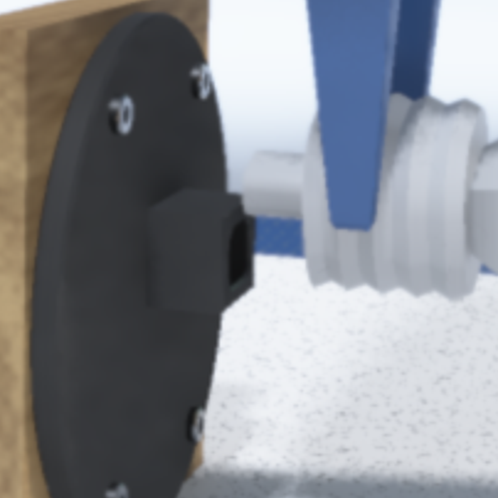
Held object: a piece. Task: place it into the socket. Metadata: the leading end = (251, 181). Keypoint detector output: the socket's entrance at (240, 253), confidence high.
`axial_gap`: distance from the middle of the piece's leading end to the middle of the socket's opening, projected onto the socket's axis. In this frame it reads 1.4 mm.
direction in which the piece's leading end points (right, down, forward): [-0.93, -0.03, 0.36]
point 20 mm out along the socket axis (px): (350, 263)
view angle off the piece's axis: 76 deg
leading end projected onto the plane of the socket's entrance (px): (243, 181)
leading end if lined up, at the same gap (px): (248, 254)

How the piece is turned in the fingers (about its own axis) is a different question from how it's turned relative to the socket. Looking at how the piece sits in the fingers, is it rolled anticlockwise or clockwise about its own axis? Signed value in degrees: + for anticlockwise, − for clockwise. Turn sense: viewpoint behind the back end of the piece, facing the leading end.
18

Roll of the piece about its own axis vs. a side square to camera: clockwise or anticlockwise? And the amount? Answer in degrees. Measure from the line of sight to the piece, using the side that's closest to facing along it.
anticlockwise, 28 deg

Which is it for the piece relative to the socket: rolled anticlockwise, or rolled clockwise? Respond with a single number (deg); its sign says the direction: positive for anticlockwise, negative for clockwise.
18

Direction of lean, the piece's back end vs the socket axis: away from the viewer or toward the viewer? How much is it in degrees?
away, 1 deg
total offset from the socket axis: 13.0 mm
